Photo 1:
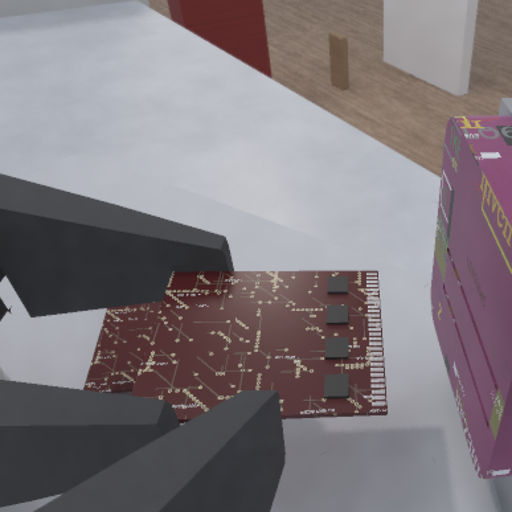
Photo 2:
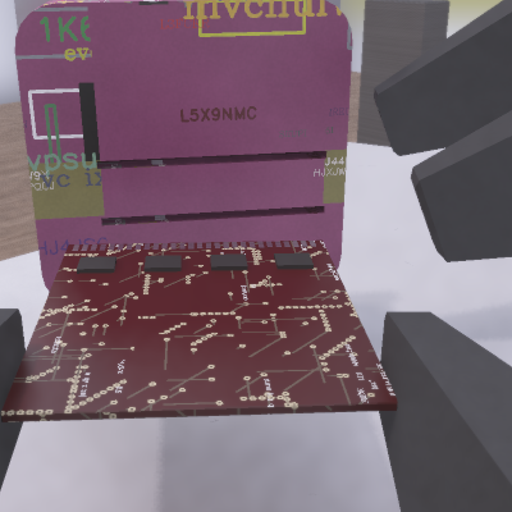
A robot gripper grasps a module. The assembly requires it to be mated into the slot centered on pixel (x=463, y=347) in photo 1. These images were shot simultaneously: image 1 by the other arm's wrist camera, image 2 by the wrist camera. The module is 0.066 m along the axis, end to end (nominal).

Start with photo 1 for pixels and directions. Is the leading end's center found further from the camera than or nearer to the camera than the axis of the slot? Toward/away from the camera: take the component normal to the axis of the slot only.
Further
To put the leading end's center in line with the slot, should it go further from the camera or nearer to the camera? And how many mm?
Nearer, 3.7 mm
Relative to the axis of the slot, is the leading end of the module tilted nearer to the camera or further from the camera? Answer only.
Nearer
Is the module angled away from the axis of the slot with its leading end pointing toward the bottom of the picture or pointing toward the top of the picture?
Down
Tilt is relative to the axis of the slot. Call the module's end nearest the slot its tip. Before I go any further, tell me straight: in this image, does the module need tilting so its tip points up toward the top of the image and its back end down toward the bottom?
Yes
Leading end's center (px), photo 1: (382, 334)
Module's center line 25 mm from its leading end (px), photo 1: (296, 335)
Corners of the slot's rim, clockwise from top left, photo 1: (443, 284), (489, 423), (487, 428), (443, 288)
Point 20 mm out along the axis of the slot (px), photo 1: (397, 353)
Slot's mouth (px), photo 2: (215, 215)
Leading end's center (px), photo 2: (196, 245)
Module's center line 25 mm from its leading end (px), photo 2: (198, 292)
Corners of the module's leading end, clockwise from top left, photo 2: (72, 244), (318, 239), (318, 246), (73, 250)
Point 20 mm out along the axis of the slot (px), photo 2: (224, 244)
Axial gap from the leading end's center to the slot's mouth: 23.6 mm
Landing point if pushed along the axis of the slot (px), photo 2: (188, 211)
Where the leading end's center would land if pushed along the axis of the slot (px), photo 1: (458, 327)
